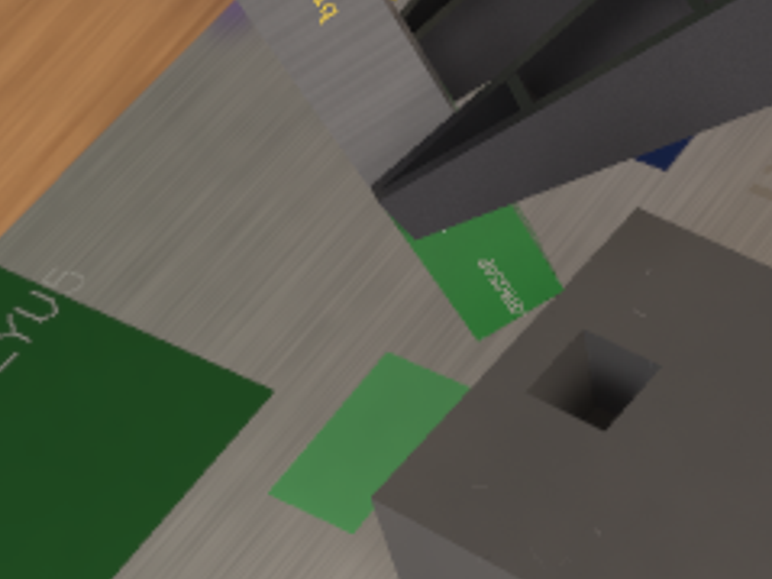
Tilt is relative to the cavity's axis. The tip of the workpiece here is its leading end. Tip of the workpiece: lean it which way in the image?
Left
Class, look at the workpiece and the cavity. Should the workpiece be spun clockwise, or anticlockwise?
anticlockwise
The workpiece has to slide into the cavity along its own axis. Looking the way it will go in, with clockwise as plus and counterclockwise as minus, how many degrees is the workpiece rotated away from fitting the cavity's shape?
+34°
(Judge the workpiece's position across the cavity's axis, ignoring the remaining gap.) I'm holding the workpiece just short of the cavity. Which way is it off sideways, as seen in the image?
Left.
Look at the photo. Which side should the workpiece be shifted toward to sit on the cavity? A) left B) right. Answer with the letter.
B
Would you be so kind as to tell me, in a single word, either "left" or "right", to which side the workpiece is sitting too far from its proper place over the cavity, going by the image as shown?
left
